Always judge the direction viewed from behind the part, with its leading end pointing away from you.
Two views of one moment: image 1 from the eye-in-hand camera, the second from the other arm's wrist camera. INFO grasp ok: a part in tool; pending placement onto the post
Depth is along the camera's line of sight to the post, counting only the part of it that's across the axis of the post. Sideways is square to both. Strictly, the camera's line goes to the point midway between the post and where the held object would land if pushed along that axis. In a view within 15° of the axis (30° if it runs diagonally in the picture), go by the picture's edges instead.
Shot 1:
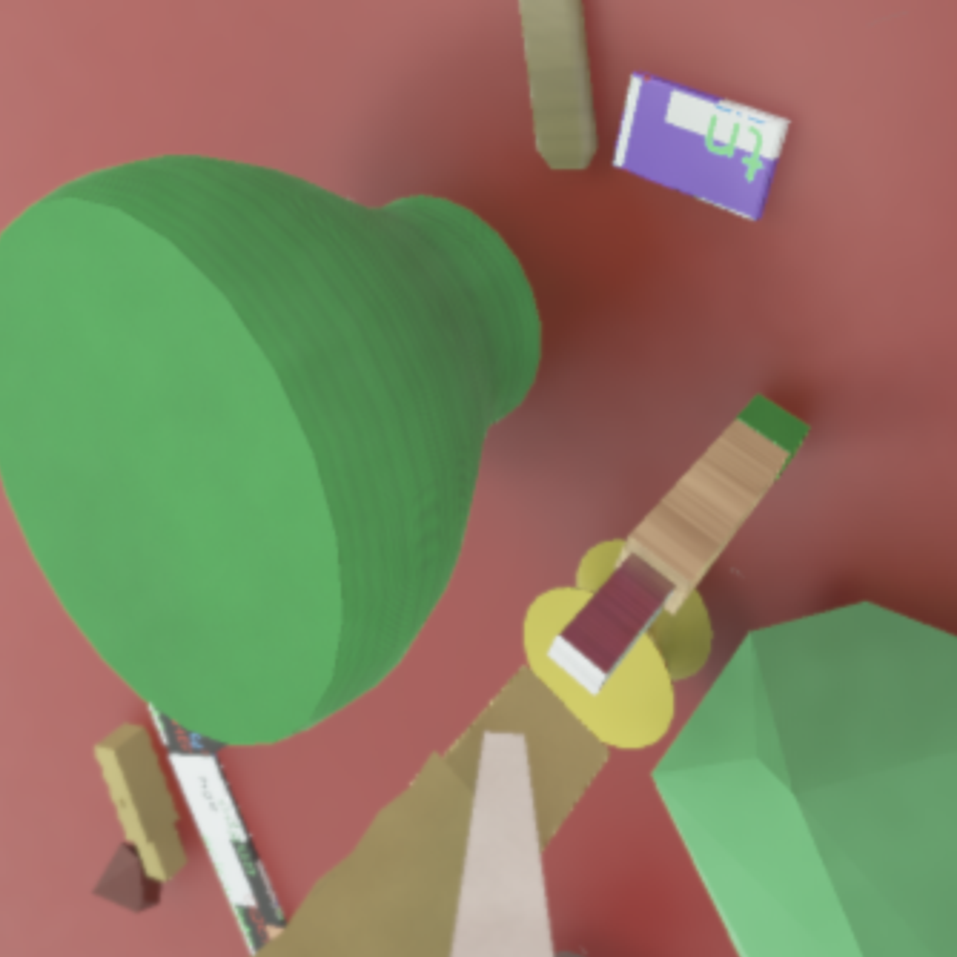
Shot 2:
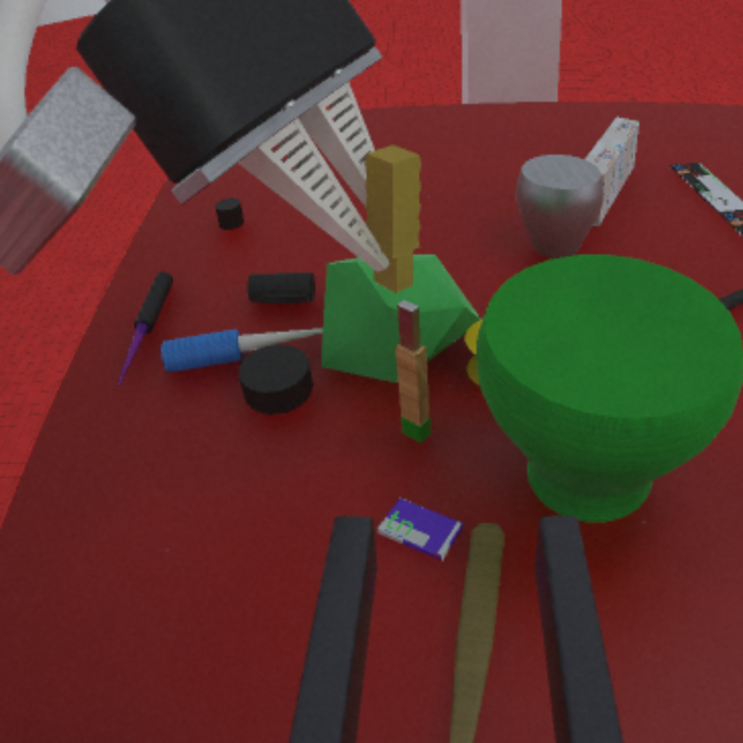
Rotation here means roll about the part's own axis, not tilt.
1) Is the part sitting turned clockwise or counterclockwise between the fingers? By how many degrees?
Clockwise, 23.8 degrees

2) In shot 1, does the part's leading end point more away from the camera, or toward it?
Away
